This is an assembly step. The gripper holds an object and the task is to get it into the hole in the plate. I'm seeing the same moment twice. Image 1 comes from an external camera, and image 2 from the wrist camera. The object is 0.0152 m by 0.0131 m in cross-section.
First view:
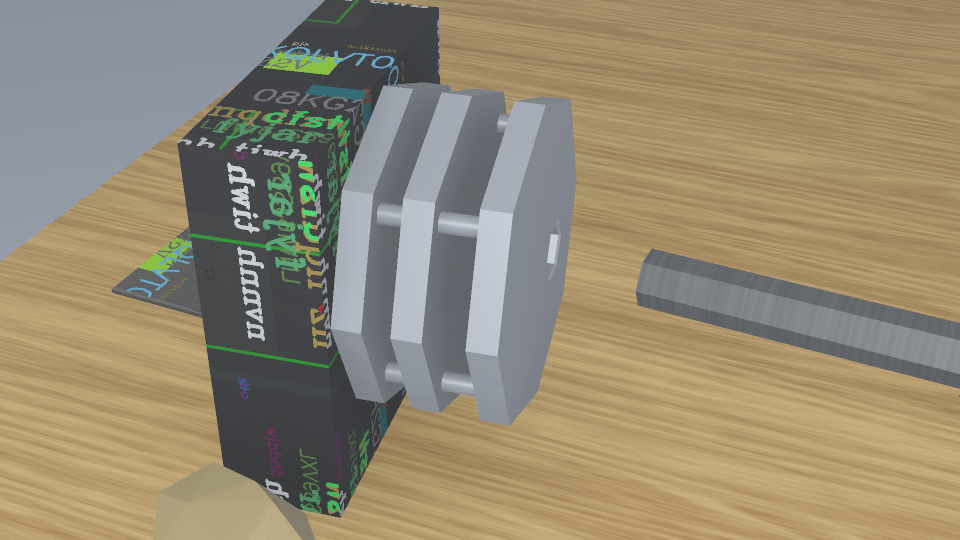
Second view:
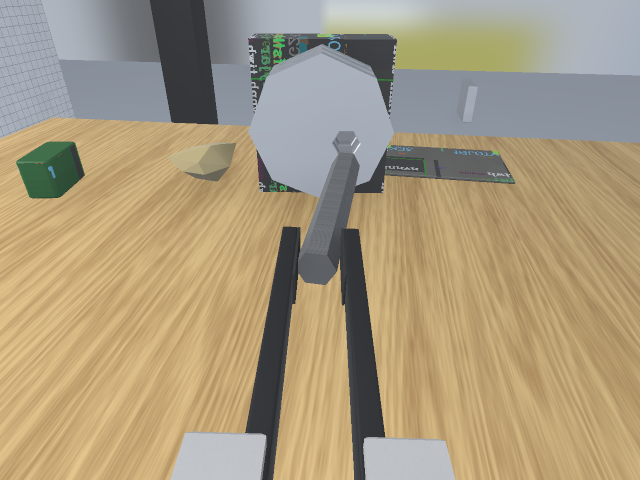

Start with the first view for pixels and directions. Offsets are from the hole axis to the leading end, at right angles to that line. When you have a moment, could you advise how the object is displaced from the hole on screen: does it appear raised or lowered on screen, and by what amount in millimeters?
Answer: Lowered, 3 mm

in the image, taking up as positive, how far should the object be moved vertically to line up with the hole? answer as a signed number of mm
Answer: +3 mm

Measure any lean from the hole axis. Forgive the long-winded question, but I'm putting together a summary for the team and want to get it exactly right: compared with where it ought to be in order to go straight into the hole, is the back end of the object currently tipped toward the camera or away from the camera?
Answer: Toward

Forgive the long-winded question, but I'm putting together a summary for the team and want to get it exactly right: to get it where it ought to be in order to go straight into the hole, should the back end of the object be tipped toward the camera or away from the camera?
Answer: Away

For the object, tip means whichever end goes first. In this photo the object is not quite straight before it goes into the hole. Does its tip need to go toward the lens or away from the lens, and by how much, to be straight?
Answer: Toward the lens, 6°

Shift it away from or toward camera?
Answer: Toward

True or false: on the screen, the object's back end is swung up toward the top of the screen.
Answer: False

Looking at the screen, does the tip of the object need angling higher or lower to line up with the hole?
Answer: Lower

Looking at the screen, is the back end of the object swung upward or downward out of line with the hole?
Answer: downward
